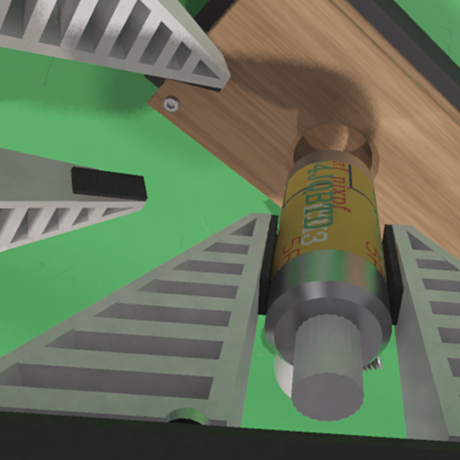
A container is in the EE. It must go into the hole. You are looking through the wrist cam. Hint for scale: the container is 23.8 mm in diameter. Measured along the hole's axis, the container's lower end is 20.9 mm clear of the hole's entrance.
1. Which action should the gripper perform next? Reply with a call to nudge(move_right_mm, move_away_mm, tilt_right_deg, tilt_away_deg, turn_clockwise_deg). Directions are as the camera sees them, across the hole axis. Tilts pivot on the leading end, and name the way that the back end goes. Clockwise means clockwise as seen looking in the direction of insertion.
nudge(0.8, 5.4, 0, 0, 0)
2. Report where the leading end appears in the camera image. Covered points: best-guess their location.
(329, 184)
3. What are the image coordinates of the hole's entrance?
(332, 162)
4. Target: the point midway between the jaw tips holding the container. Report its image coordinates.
(329, 235)
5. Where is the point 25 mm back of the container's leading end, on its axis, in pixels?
(329, 243)
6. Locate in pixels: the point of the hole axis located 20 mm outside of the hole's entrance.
(332, 199)
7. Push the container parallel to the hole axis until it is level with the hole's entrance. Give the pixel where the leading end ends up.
(330, 147)
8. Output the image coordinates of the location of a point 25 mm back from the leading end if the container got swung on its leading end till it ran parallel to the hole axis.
(329, 243)
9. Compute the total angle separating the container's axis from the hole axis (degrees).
0
